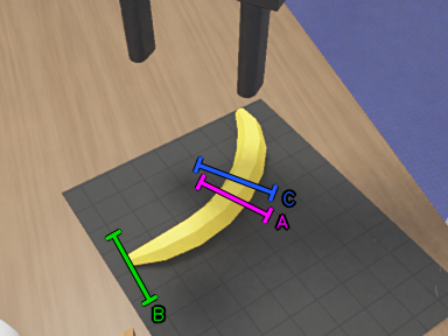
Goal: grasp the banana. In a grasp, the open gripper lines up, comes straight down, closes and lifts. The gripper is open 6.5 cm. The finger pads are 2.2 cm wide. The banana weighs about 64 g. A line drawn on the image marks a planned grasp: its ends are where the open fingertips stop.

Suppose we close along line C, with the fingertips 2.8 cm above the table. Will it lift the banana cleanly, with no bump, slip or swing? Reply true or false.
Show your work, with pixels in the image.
Open fingertips: [198, 164] and [273, 193]
Way in: clear.
Between the pads: nothing. They close 0.6 cm short of it.
Answer: false
